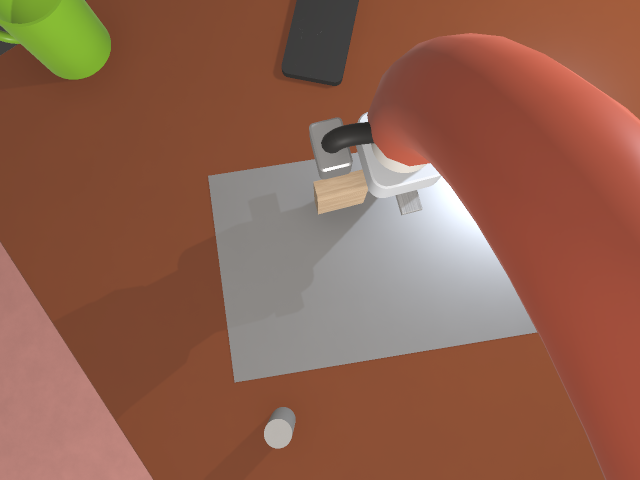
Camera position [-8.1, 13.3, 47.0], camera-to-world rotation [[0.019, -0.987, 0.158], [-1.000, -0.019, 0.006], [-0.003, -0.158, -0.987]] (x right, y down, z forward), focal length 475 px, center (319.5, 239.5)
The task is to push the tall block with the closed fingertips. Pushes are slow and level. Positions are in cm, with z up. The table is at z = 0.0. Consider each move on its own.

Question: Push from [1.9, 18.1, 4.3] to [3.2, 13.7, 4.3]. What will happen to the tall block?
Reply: It slides along with almost no turn.

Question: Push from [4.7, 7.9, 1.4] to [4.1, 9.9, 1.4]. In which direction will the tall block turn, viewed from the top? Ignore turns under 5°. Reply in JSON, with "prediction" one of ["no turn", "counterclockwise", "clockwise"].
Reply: {"prediction": "no turn"}

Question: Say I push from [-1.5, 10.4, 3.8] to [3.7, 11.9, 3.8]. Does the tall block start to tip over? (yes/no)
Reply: yes

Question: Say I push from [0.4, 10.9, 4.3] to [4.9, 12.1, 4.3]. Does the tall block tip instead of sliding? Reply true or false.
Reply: true

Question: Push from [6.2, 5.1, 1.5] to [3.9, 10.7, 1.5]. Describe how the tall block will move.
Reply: It slides along with almost no turn.
